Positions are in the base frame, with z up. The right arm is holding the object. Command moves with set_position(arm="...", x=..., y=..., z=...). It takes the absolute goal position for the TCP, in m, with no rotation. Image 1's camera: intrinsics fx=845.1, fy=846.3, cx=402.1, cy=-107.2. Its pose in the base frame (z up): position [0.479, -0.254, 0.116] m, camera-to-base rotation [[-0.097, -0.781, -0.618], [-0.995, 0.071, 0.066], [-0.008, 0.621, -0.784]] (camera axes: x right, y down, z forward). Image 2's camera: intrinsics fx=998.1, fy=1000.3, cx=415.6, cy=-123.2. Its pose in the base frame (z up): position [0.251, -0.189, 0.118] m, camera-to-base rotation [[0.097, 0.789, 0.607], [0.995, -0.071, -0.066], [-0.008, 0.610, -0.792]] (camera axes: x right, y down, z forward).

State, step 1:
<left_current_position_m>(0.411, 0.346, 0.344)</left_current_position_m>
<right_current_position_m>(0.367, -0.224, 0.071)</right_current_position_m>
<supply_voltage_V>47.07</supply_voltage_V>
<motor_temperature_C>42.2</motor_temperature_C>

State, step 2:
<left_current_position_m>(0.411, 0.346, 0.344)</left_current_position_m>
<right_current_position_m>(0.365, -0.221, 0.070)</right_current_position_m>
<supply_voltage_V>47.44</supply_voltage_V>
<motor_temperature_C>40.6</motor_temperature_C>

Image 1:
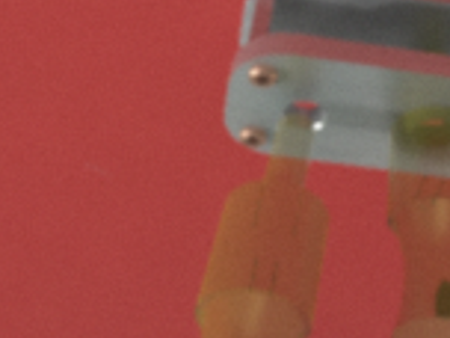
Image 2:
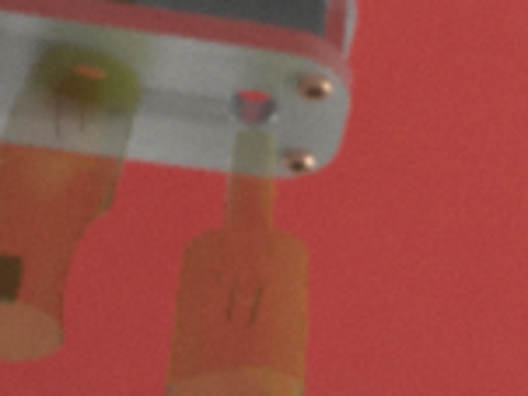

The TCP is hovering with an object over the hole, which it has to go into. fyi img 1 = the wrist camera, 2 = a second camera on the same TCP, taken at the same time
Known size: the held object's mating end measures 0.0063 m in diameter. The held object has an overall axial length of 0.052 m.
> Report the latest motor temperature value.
40.6 C
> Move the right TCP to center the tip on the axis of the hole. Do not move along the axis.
set_position(arm="right", x=0.363, y=-0.221, z=0.070)
